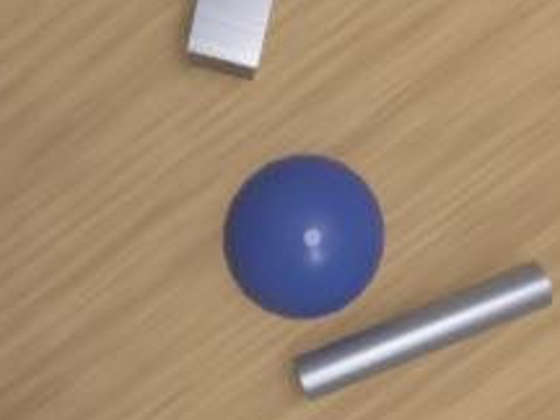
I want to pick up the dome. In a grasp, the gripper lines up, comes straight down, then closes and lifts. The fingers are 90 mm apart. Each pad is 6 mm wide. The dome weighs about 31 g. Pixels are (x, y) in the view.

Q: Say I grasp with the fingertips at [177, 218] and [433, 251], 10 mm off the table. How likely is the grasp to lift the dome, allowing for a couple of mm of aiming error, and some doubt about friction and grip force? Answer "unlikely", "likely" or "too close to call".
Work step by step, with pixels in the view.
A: Way in: clear.
The fingers overlap it by 19 mm from their tips.
Width at the pads: 54 mm
Once gripped, the pads press on it about 20° from head-on.
Weight: about 31 g
Center of mass: [306, 238], 1 mm horizontally from the middle of where it's gripped
The pads can hold that.
Answer: likely
